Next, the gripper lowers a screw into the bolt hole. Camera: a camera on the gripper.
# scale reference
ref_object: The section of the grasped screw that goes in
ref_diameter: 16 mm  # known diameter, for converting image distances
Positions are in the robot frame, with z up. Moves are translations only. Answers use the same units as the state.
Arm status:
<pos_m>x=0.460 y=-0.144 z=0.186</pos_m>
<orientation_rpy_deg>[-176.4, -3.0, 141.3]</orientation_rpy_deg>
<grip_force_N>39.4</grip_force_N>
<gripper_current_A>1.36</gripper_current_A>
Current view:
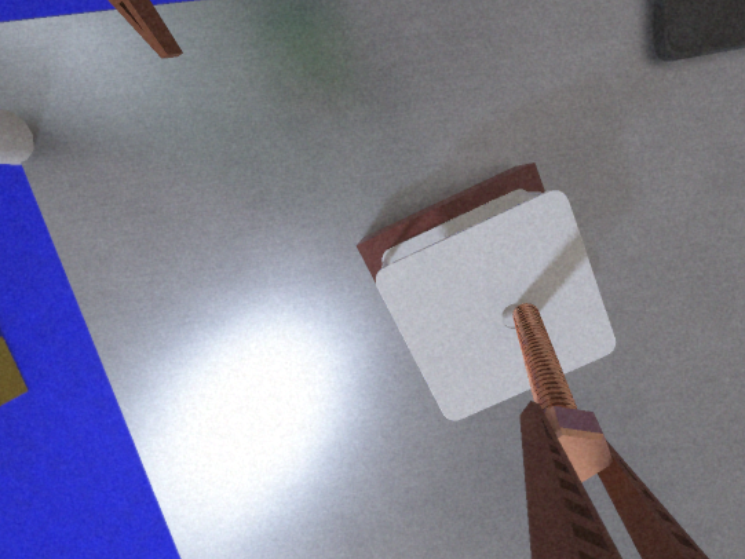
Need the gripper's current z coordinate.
0.186 m
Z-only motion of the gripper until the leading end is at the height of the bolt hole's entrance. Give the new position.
x=0.460 y=-0.144 z=0.183
